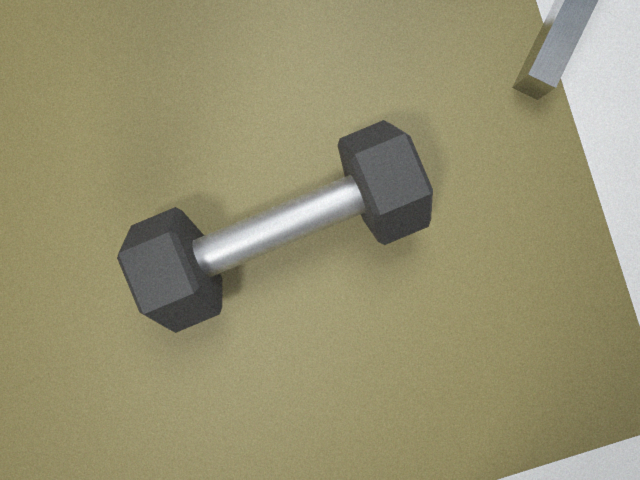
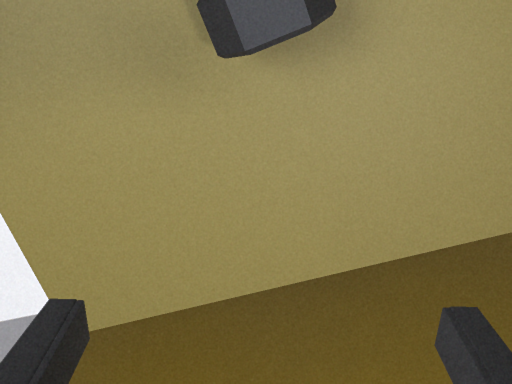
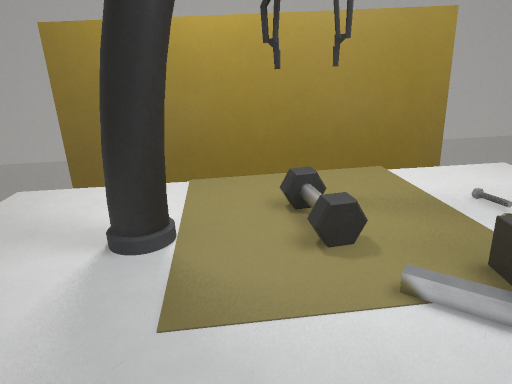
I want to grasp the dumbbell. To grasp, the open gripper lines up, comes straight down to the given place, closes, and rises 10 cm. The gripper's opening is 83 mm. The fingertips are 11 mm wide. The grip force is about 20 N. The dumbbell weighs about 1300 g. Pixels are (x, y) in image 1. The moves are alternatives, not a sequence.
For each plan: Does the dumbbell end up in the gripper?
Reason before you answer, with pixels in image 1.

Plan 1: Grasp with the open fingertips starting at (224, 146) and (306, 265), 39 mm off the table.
Way in: clear.
The fingers overlap it by 3 mm from their tips.
They meet a corner or a slope.
That's too steep for friction to hold.
Answer: No.

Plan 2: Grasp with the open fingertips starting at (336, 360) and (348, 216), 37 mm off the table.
Way in: a finger hits the dumbbell at (340, 200).
Answer: No.
